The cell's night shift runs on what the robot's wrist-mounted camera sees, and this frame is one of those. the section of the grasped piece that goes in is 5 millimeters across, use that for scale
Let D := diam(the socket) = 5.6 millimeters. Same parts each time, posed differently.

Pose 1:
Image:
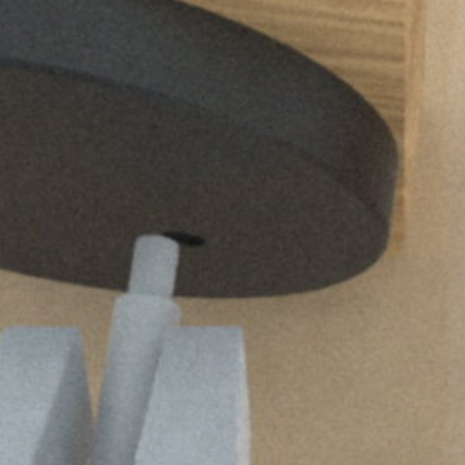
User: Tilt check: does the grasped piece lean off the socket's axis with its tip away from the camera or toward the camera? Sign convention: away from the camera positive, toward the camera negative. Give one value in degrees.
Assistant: +6.6
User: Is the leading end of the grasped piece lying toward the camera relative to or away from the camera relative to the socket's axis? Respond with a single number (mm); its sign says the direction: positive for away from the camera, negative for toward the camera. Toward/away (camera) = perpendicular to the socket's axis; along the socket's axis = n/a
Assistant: -10.1
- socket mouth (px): (183, 239)
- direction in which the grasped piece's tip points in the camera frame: [0.08, -0.94, 0.34]

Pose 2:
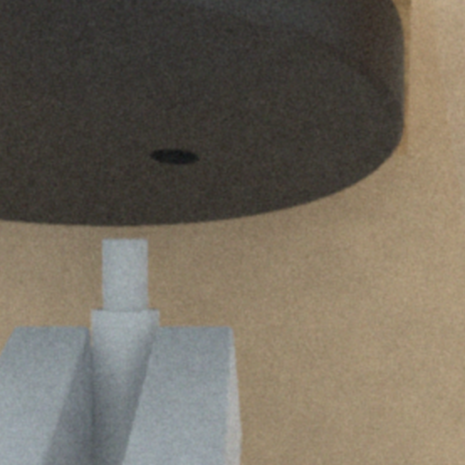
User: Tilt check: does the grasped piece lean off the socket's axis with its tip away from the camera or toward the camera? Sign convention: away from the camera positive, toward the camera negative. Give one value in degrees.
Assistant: -15.1
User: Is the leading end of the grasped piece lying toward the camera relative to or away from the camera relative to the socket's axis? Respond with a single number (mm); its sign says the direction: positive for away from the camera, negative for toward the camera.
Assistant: +1.2
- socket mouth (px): (174, 157)
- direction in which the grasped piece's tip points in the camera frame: [0.01, -1.00, -0.09]

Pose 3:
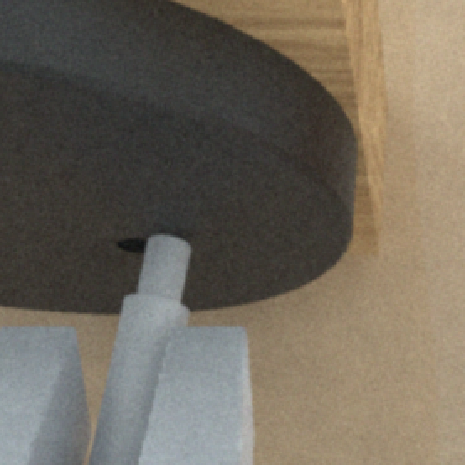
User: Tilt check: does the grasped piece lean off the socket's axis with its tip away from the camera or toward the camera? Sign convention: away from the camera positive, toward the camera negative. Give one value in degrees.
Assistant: +1.2
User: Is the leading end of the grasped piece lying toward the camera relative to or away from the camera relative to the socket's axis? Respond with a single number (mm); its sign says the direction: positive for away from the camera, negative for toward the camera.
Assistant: -3.5
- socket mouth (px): (139, 246)
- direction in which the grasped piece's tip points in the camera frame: [0.15, -0.94, 0.29]

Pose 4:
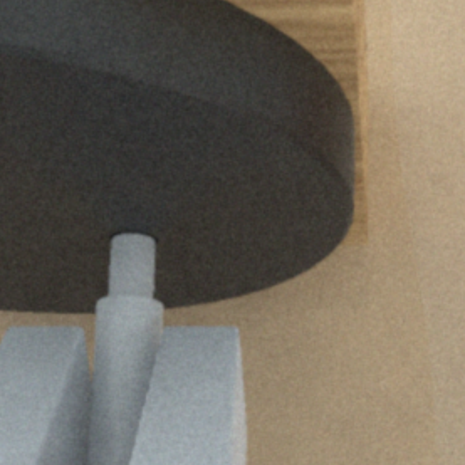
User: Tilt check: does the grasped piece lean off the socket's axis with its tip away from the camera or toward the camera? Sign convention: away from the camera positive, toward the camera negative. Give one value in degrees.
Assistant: 0.0
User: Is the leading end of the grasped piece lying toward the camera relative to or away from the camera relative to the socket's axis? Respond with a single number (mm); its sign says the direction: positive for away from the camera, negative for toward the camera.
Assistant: 0.0
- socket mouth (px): (133, 239)
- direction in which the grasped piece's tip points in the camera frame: [0.00, -0.96, 0.26]

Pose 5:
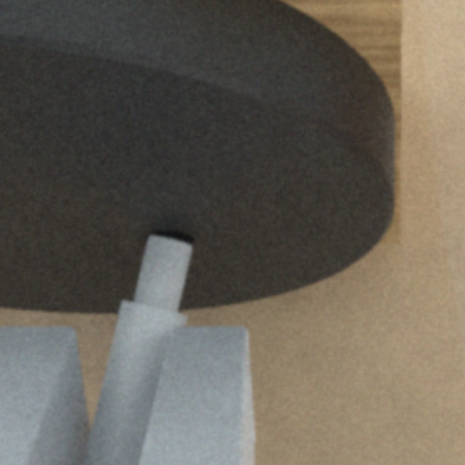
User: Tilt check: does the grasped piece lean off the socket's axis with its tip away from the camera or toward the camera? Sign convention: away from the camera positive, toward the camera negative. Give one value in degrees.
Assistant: -14.9
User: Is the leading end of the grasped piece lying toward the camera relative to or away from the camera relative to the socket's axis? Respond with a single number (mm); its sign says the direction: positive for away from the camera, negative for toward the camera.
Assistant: -1.7
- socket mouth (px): (169, 238)
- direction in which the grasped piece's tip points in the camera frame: [0.22, -0.97, 0.04]

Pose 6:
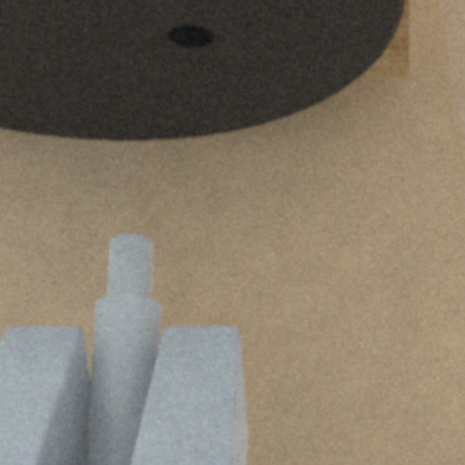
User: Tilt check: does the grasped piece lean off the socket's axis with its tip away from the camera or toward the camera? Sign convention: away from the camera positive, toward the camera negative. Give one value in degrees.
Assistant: +0.7
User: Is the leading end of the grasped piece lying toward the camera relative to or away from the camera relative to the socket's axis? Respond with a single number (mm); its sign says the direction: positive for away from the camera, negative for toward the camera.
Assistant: +2.6
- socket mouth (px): (191, 36)
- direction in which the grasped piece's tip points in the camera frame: [-0.01, -0.96, 0.29]

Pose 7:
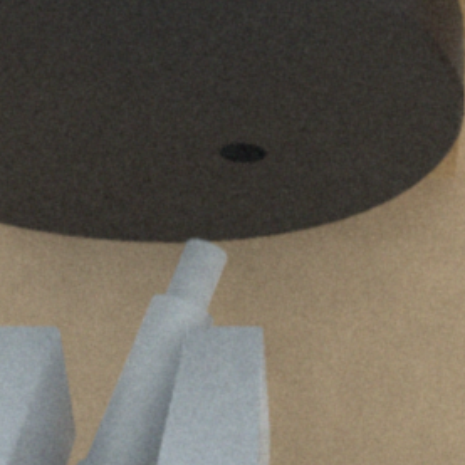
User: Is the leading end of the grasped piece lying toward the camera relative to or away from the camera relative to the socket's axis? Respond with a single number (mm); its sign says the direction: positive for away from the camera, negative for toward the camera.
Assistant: +0.8
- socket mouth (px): (243, 153)
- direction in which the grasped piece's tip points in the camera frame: [0.32, -0.91, 0.28]

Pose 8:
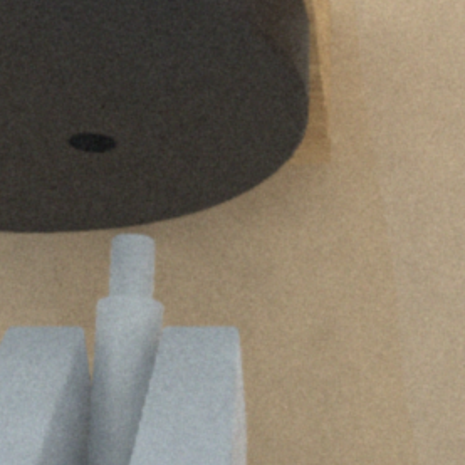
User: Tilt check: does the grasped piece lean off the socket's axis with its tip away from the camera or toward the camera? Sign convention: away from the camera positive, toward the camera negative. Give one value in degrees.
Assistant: -0.5
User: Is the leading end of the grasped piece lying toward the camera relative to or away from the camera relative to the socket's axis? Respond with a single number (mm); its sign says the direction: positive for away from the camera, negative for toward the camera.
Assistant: +0.8
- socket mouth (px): (92, 143)
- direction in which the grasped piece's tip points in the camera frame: [0.00, -0.96, 0.26]
